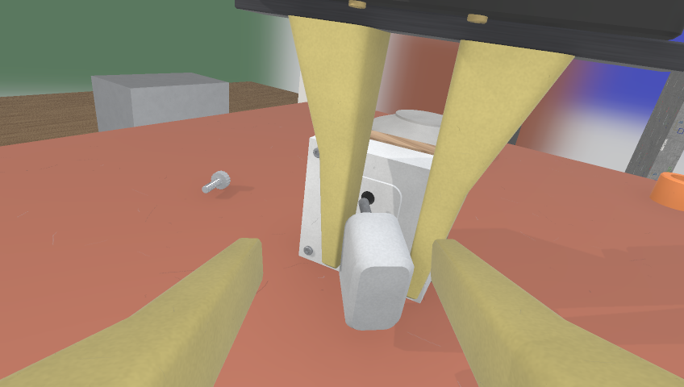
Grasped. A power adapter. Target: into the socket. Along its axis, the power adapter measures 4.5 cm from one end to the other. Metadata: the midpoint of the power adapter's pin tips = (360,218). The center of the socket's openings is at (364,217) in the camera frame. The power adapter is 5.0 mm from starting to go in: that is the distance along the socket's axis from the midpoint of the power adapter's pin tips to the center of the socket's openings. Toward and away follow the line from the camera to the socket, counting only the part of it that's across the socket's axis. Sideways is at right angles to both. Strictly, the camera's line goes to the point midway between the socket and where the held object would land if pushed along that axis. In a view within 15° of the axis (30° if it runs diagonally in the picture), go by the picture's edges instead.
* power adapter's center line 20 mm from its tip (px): (367,250)
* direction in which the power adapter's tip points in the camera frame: [-0.11, -0.58, 0.81]
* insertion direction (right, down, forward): [0.43, -0.32, 0.84]
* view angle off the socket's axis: 32 degrees
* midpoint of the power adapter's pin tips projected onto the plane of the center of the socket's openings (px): (364,214)
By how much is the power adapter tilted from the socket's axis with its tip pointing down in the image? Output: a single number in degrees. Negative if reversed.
-34
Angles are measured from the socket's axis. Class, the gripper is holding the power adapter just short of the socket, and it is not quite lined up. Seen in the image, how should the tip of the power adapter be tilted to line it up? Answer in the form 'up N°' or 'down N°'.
down 34°
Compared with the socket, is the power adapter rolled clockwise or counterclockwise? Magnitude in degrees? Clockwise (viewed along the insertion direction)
0 degrees
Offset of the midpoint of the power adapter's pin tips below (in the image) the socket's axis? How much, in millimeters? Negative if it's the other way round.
-1
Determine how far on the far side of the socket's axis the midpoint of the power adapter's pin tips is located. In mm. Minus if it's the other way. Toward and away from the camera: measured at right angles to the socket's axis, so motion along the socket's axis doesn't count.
-1
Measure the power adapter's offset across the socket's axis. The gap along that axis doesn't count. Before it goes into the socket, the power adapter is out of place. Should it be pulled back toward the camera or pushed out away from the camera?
Pushed out
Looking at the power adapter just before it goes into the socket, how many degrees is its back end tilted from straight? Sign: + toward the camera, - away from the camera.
+10°
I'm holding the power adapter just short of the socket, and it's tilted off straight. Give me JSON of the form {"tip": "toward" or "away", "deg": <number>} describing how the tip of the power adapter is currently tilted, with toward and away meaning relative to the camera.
{"tip": "away", "deg": 10}
